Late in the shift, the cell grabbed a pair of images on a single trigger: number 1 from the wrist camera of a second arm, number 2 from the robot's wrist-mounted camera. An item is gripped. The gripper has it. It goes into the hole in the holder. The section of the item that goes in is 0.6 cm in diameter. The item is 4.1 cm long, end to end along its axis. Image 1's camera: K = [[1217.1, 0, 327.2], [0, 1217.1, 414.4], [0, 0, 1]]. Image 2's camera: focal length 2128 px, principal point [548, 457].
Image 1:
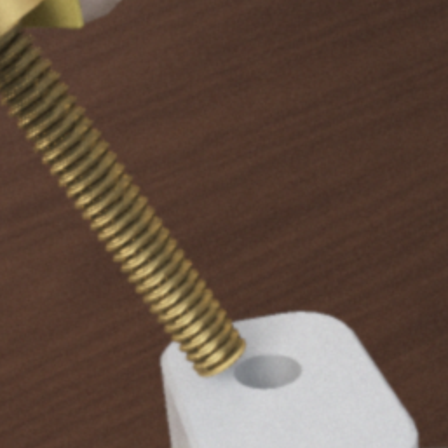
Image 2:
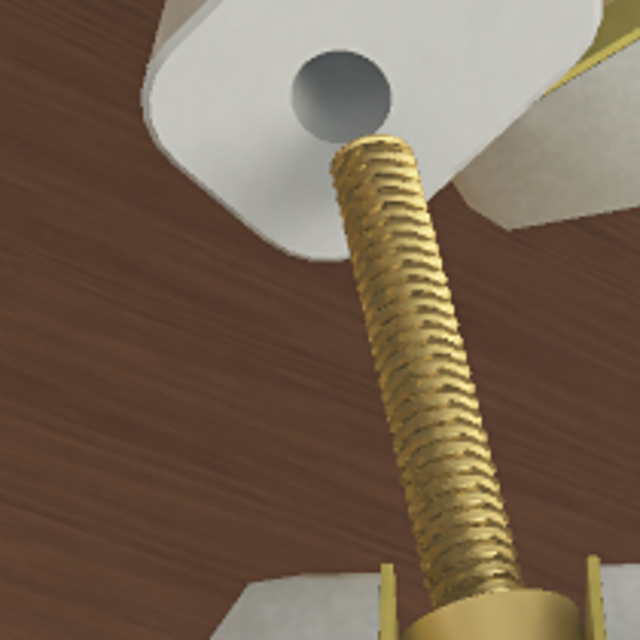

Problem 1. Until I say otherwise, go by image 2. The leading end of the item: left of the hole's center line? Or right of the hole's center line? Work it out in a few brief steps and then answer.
Tip at [371, 159], hole at [341, 97]
Gap along the axis ≈ 1.4 mm
Pushed straight in, it lands at [371, 150]
Its miss has a component of 33.9 px right
Scale that way ≈ 14.75 px/mm
Offset = 33.9 / 14.75 = 2.3 mm
So: right
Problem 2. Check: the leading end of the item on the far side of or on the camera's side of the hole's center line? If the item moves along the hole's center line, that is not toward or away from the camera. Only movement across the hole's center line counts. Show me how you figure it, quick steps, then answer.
Image 2: tip at [371, 159], hole at [341, 97]
Image 1: tip at [222, 359], hole at [267, 371]
Let g be the gap along the axis, d the offset away from image 2's camera, and s the offset to the right in image 2
s ≈ 2.3 mm
In image 2 it looks 3.9 mm out along the axis: 0.4 g + 0.92 d - 0.02 s = 3.9
In image 1 it looks 1.5 mm out along the axis: 0.86 g + 0.31 d - 0.4 s = 1.5
Solving: g = 1.5 mm, d = 3.6 mm
So: far side
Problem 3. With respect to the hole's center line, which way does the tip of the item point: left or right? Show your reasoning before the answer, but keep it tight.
Tip at [371, 159]
30 mm back along its center line: [463, 539]
If it were straight, that would be at [361, 388]
The difference has a component of 117.3 px right
At about 17.03 px/mm, that's 117.3 / 17.03 = 6.9 mm
Its tail end leans asin(6.9 / 30) = 13° that way, so its tip points left
So: left
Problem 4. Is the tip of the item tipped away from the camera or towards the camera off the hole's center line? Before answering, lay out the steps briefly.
Tip at [371, 159]
30 mm back along its center line: [463, 539]
If it were straight, that would be at [361, 388]
The difference has a component of 178.0 px away from the camera
At about 14.21 px/mm, that's 178.0 / 14.21 = 12.5 mm
Its tail end leans asin(12.5 / 30) = 25° that way, so its tip points towards the camera
So: towards
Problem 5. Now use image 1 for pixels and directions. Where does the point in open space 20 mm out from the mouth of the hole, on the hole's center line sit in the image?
[253, 181]
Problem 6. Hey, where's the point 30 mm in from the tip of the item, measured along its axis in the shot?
[38, 100]
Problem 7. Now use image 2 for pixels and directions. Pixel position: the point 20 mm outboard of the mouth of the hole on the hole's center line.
[330, 233]
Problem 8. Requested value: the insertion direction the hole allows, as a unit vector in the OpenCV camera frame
[-0.05, -0.55, 0.84]
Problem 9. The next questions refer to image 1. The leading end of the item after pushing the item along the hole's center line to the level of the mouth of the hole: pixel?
[224, 372]
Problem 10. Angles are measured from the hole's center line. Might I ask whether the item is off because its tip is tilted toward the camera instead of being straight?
Yes
